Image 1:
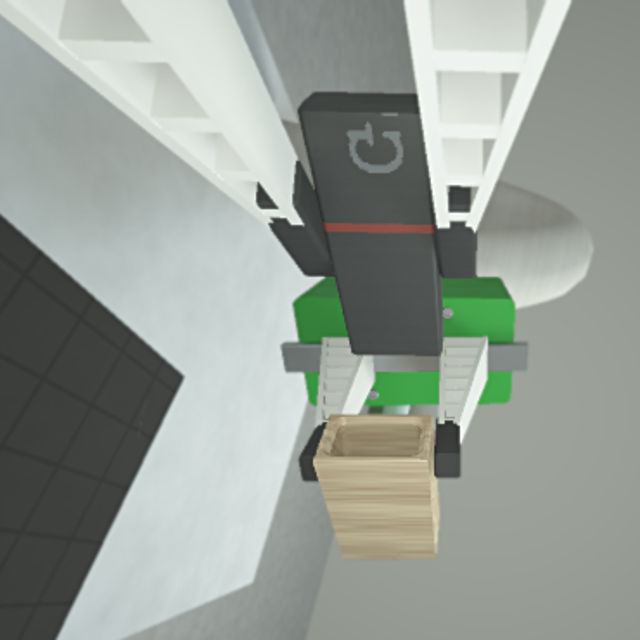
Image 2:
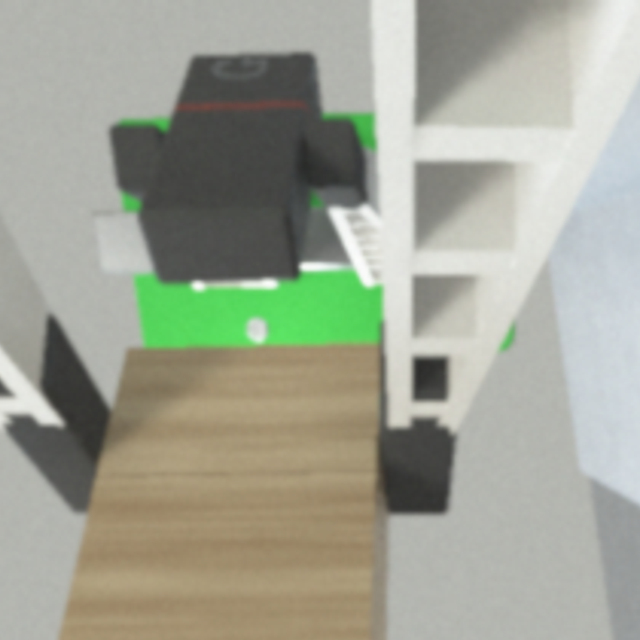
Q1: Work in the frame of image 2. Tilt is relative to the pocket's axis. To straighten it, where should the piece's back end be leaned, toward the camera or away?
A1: It should be leaned toward the camera.
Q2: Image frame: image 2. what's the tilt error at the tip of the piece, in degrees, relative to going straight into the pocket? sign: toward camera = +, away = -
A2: +4°
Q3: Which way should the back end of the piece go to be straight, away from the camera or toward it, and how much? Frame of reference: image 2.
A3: Toward the camera, 4 degrees.
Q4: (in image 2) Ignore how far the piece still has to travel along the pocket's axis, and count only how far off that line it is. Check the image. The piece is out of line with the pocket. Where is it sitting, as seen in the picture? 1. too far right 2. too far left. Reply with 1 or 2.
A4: 2
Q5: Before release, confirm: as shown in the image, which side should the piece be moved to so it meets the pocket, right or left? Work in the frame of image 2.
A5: Right
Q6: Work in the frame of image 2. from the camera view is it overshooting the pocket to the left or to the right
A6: to the left
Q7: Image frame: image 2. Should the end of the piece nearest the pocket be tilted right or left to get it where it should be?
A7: right
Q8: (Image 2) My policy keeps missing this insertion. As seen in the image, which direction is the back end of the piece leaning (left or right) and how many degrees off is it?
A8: Right, 2 degrees
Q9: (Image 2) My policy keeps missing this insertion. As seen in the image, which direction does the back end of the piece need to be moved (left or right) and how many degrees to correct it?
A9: Left, 2 degrees
